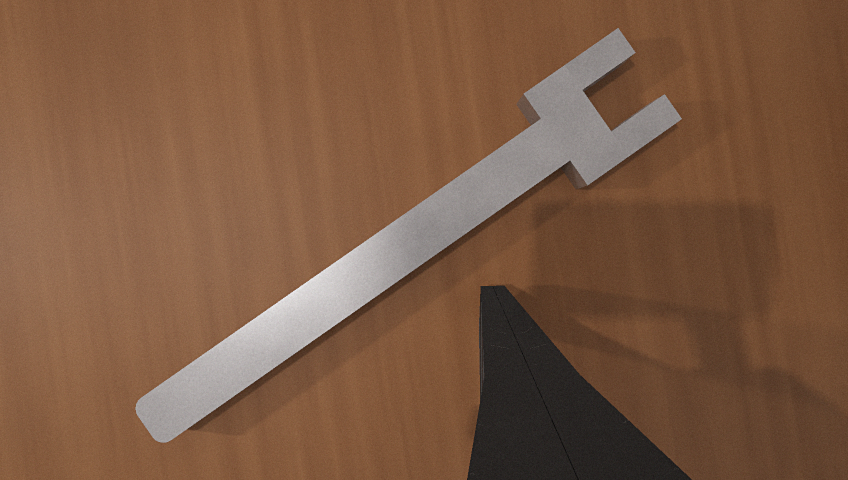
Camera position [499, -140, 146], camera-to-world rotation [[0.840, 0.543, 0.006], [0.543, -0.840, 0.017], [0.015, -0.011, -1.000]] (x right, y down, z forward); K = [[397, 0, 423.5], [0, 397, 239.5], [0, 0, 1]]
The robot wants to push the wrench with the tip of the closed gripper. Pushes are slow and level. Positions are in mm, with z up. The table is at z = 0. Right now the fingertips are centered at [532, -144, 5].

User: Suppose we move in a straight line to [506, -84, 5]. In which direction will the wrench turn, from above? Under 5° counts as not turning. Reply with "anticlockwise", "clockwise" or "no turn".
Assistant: anticlockwise

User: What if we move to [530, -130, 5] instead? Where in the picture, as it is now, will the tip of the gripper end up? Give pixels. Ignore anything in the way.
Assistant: [507, 270]

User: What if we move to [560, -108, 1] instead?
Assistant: [605, 261]

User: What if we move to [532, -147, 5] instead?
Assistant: [485, 312]
